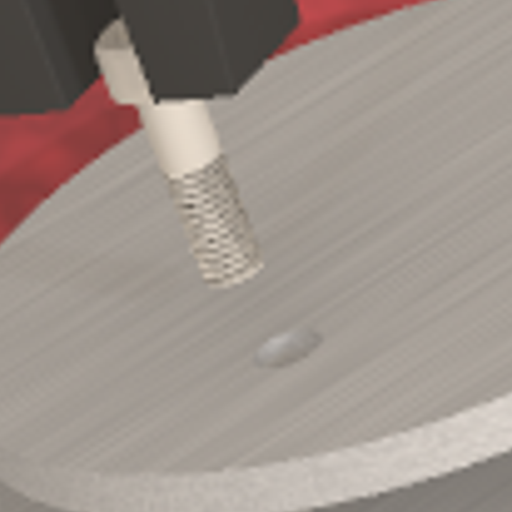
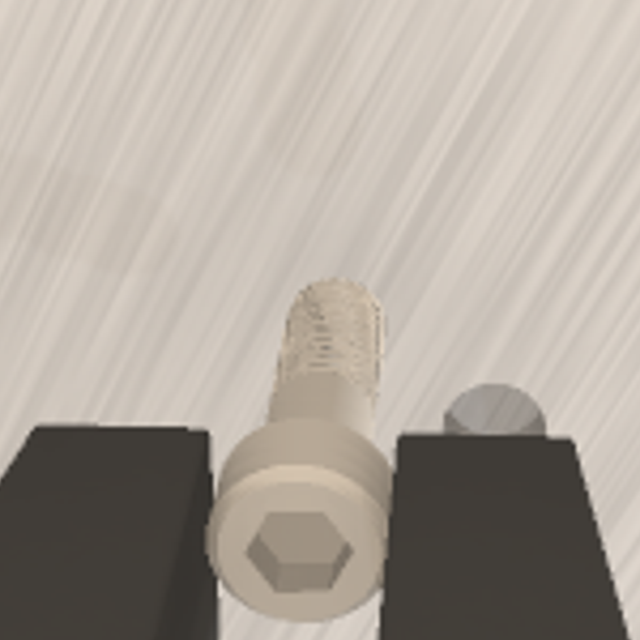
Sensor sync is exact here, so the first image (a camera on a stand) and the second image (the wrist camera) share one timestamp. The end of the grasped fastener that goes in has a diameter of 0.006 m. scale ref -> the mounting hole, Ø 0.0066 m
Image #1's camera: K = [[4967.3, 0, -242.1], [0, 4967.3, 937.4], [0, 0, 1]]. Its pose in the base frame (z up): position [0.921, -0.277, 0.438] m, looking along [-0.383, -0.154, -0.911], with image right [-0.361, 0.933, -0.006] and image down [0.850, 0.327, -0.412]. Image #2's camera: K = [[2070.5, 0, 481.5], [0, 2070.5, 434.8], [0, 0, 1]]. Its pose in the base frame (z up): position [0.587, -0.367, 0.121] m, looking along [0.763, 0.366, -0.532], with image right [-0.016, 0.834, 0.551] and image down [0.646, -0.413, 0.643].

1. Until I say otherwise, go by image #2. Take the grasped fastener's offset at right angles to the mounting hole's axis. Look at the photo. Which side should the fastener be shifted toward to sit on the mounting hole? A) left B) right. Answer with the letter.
B
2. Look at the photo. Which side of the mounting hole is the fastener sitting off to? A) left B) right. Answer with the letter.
A
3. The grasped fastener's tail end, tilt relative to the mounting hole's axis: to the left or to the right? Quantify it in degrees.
0°
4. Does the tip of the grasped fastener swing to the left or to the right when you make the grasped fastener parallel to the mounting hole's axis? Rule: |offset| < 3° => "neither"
neither
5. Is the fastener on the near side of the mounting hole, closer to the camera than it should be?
Yes
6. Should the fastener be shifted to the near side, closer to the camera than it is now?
No
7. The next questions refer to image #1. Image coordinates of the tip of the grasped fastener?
(234, 271)
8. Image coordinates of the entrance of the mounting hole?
(287, 348)
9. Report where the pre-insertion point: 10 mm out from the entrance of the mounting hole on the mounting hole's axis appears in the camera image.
(251, 254)
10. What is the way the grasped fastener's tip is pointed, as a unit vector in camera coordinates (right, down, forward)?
[0.37, 0.79, 0.49]
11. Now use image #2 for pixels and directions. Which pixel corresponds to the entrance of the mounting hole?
(494, 429)
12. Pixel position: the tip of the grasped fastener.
(337, 320)
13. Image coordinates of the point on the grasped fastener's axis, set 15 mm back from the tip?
(316, 444)
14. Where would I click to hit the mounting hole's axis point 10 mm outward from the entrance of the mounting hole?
(493, 511)
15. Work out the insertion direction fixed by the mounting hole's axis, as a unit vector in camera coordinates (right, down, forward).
[0.01, -0.49, 0.87]
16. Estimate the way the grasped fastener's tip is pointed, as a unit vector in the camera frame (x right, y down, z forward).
[0.01, -0.49, 0.87]
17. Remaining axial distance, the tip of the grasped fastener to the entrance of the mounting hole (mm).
3.1 mm
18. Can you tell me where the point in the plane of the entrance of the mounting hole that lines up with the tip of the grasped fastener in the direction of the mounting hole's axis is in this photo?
(340, 297)
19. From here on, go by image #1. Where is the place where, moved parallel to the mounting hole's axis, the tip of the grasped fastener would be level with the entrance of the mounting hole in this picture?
(245, 300)
